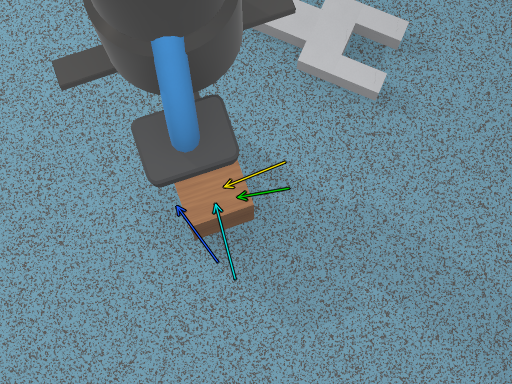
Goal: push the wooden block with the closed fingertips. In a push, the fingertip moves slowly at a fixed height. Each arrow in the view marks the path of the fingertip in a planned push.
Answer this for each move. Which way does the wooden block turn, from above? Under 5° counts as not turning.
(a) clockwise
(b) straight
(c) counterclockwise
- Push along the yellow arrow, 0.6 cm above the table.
c
